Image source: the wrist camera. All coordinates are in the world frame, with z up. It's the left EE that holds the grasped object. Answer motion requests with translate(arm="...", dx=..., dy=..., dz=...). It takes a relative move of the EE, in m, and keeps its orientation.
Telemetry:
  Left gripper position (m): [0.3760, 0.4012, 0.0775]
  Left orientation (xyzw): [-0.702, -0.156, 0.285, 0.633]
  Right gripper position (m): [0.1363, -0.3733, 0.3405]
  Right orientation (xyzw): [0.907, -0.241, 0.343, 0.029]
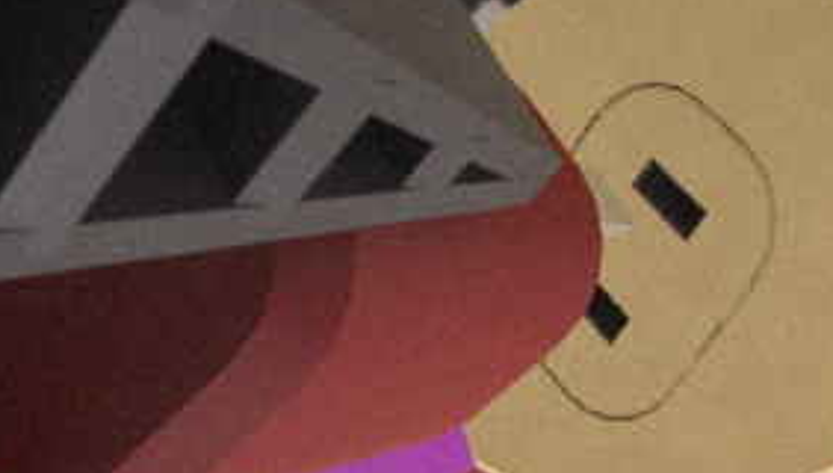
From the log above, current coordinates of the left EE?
[0.3760, 0.4012, 0.0775]
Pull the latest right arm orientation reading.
[0.907, -0.241, 0.343, 0.029]
